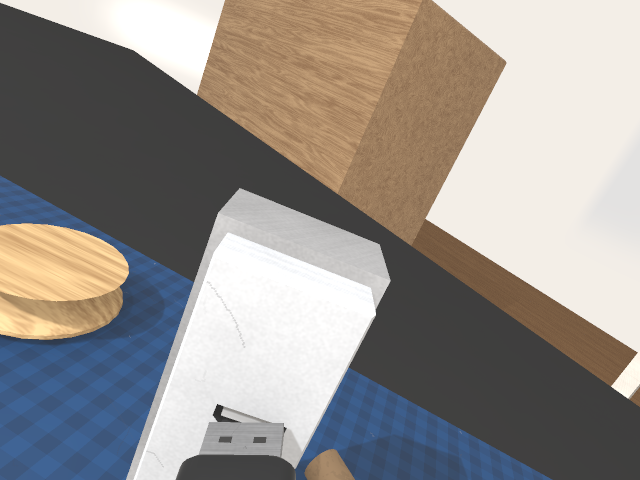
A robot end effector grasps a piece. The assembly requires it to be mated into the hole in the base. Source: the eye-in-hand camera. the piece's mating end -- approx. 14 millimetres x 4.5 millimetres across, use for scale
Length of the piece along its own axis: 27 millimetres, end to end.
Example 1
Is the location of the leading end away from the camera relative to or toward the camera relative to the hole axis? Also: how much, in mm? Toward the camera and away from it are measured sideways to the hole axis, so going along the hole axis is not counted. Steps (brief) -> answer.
Leading end at [247, 430], hole at [248, 425]
Gap along the axis ≈ 1.4 mm
Pushed straight in, it lands at [248, 425]
Its miss has a component of 0.1 px away from the camera
Scale that way ≈ 4.09 px/mm
Offset = 0.1 / 4.09 = 0.0 mm
So: 0.0 mm
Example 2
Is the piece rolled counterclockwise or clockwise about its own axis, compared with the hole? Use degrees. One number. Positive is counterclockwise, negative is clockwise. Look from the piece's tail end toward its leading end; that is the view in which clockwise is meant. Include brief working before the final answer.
Across its leading end, its midline runs from [210, 430] to [284, 431]
Matched to the hole, that would run from [212, 419] to [281, 441]
So it's rolled about 22° counterclockwise
So: 22
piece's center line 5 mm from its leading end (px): [242, 452]
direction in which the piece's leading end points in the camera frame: [0.01, -0.38, 0.92]
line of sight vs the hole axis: 44°
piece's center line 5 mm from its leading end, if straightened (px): [242, 451]
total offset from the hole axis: 0.1 mm
